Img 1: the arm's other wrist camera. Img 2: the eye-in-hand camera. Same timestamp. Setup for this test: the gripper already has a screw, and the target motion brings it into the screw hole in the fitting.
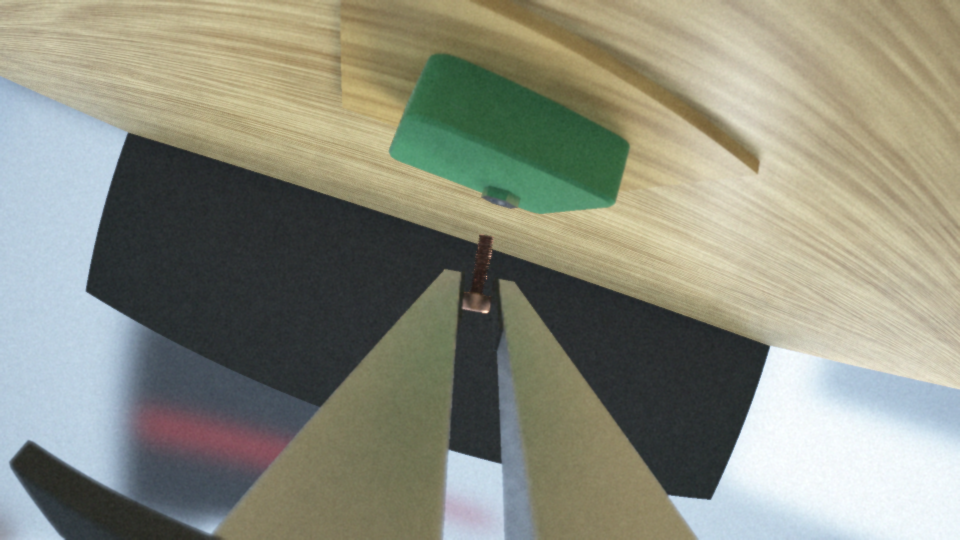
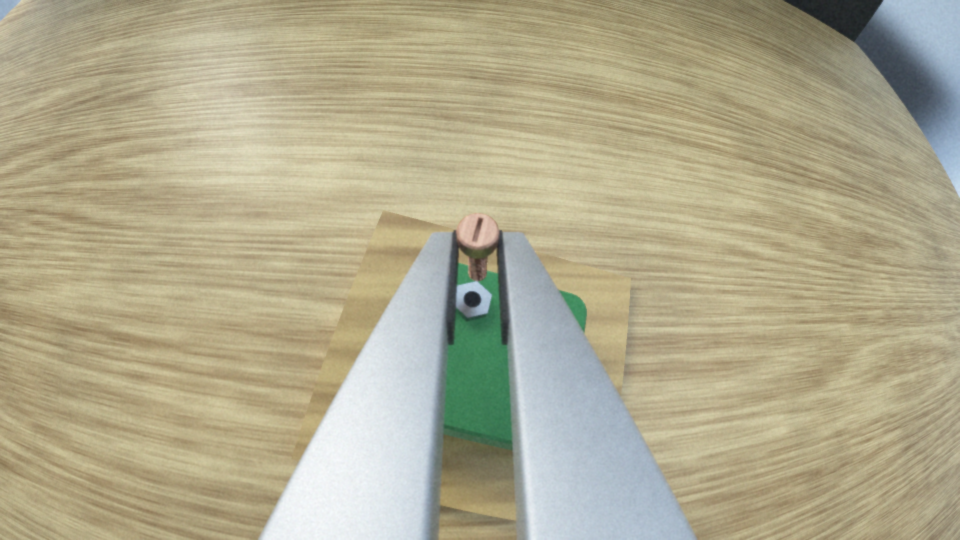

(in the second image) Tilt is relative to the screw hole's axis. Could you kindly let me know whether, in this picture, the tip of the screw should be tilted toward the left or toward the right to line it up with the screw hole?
The tip should be tilted toward the left.
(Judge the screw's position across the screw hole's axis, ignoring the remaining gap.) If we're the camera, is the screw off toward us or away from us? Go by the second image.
away from us
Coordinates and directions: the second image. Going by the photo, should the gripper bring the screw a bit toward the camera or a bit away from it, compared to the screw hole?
A bit toward the camera, 3.0 mm.
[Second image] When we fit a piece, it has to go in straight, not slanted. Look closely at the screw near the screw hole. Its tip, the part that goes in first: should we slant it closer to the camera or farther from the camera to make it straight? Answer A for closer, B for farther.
A
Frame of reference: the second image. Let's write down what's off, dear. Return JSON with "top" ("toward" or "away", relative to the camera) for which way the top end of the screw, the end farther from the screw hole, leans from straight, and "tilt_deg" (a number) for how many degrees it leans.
{"top": "toward", "tilt_deg": 4.0}
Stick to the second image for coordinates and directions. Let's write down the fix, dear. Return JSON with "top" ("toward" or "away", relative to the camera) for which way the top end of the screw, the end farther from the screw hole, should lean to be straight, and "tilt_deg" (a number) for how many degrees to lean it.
{"top": "away", "tilt_deg": 4.0}
